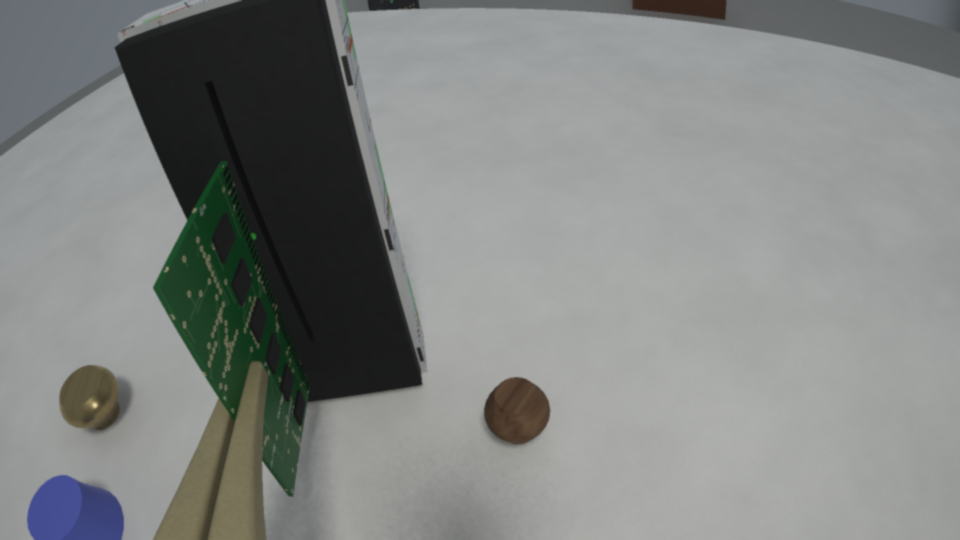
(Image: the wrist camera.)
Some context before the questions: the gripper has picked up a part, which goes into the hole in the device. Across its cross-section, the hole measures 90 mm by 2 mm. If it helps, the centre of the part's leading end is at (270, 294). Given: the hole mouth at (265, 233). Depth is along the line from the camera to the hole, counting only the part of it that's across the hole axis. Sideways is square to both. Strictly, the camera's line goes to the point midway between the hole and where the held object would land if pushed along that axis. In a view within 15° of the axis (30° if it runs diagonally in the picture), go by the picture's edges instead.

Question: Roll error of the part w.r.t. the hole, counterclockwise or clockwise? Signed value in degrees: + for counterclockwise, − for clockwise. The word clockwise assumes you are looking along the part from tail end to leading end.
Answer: -5

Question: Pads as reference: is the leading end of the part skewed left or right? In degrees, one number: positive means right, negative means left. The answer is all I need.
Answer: 0

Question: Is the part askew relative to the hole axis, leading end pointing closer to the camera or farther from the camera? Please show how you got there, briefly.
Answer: If it were straight, the part would be seen about 44° from end-on
It's seen about 49° from end-on
Its tail end leans 49 - 44 = 5° farther from the camera, so its leading end points closer to the camera
=> closer

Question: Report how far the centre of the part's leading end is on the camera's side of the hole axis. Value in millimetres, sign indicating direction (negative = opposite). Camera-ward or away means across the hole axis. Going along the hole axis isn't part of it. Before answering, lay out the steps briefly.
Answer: Leading end at (270, 294), hole at (265, 233)
Gap along the axis ≈ 4.8 mm
Pushed straight in, it lands at (273, 283)
Its miss has a component of 46.7 px farther from the camera
Scale that way ≈ 2.7 px/mm
Offset = 46.7 / 2.7 = 17.3 mm
=> -17.3

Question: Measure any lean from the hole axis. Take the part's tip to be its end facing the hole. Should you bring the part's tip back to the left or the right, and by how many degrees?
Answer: The left, 4°
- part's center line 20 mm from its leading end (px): (255, 349)
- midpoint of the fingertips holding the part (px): (250, 367)
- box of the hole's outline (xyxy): [206, 87, 315, 339]
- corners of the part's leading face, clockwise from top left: (223, 169), (229, 168), (308, 381), (304, 381)
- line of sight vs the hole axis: 38°
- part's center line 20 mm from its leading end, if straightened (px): (261, 346)
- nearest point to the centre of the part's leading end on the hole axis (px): (262, 244)
